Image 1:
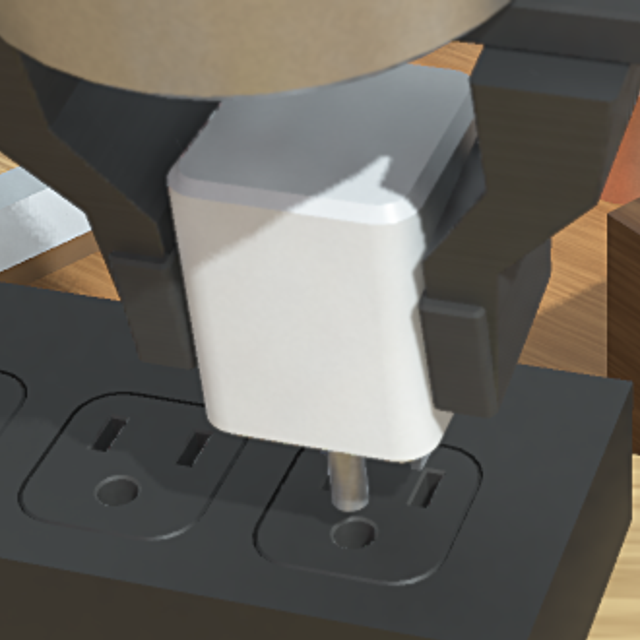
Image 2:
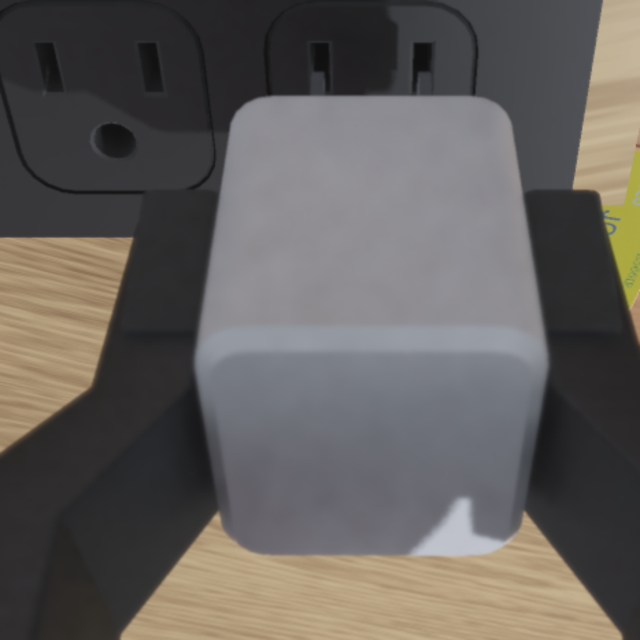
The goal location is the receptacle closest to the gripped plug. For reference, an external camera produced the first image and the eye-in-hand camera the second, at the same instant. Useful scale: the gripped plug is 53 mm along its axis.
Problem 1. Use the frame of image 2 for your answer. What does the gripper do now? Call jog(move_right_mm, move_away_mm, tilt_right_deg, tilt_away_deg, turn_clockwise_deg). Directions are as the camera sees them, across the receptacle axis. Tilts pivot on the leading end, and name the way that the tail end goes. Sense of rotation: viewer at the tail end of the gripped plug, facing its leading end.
jog(0.0, 0.0, 0, 0, 0)
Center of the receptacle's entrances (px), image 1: (369,504)
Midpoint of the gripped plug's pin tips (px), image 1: (366,473)
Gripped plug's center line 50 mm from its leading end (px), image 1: (331,144)
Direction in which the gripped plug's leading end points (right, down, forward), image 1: [0.02, 0.72, 0.69]
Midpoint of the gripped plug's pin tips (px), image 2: (371,128)
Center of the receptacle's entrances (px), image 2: (371,104)
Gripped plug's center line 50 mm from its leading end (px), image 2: (371,439)
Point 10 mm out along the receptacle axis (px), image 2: (371,150)
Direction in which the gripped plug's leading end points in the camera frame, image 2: [0.00, -0.71, 0.70]
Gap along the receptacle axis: 5.4 mm
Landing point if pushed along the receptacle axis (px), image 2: (371,104)
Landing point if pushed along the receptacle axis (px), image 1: (369,504)
